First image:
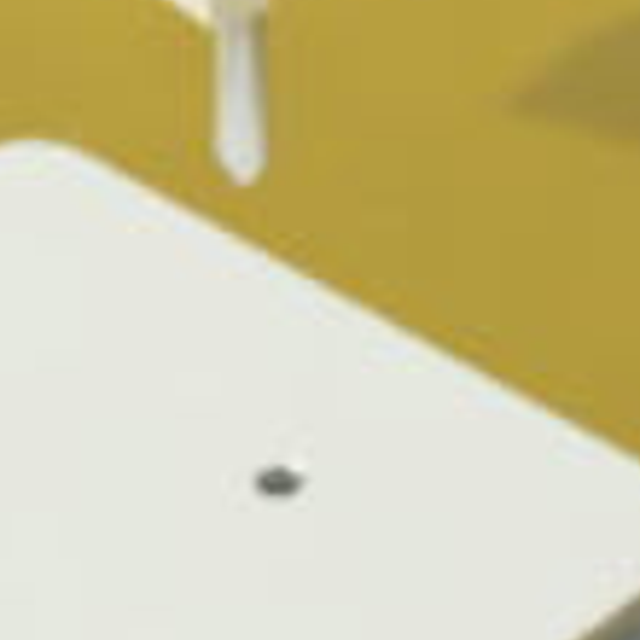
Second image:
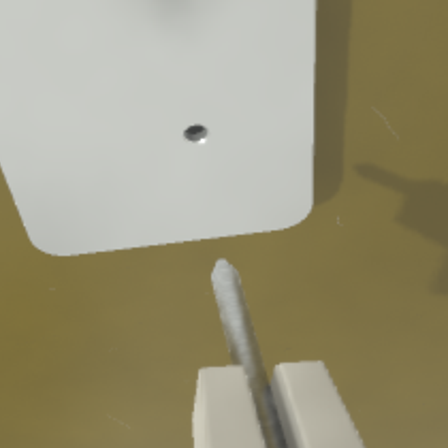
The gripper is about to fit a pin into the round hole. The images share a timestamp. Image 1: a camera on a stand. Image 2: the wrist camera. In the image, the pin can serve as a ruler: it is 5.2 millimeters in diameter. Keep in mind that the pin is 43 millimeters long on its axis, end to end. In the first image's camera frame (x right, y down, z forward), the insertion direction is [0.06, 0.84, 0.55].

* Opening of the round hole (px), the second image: (196, 134)
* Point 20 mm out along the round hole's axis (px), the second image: (208, 198)

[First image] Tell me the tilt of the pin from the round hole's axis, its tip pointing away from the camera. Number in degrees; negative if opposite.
-2

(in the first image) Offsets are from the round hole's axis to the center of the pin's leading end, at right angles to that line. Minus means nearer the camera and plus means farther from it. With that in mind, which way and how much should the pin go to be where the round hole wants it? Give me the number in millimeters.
-1.7 mm

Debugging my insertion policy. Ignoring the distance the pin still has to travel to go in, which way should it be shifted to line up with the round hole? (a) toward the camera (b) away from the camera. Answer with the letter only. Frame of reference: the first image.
a
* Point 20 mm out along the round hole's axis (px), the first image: (270, 327)
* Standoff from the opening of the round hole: 0.0381 m
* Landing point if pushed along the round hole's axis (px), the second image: (194, 127)
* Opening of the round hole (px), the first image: (279, 478)
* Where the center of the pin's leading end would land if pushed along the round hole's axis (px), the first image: (262, 469)

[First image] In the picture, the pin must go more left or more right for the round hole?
More right

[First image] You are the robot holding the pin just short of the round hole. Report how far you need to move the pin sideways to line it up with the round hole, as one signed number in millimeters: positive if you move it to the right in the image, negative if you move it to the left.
+1.7 mm
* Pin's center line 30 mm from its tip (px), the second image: (262, 418)
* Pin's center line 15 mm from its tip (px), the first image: (242, 52)
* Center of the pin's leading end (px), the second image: (221, 262)
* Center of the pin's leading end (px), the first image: (245, 177)

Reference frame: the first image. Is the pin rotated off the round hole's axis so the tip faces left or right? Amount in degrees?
Left, 2°

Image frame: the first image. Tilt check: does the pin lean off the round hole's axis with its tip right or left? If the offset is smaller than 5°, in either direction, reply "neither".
neither
